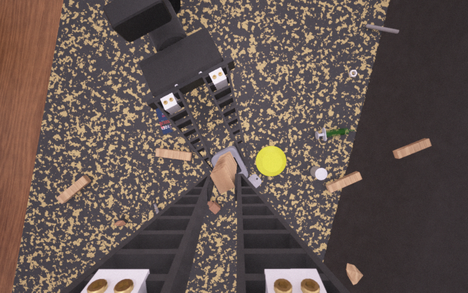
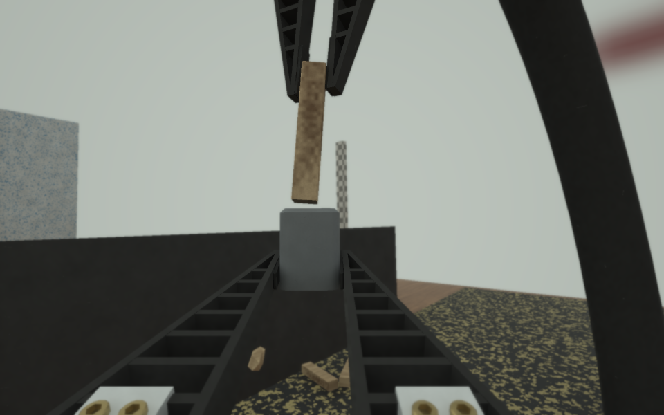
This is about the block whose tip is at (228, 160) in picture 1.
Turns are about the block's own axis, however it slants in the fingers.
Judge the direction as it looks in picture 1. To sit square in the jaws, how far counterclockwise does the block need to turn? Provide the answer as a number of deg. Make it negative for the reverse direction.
-27.0
